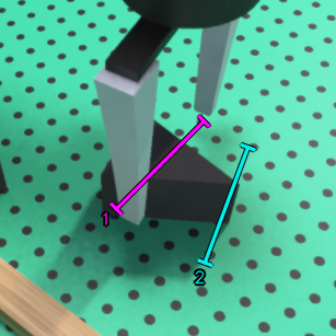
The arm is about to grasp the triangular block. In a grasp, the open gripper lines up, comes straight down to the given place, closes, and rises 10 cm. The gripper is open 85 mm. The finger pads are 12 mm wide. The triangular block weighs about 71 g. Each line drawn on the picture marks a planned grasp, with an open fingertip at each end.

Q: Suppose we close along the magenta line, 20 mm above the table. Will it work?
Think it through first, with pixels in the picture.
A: Open fingertips: (116, 208) and (203, 121)
Way in: clear.
The fingers overlap it by 21 mm from their tips.
Width at the pads: 40 mm
Once gripped, the pads press on it about 20° from head-on.
Weight: about 71 g
Center of mass: (157, 176), 6 mm horizontally from the middle of where it's gripped
The pads can hold that.
Answer: Yes.
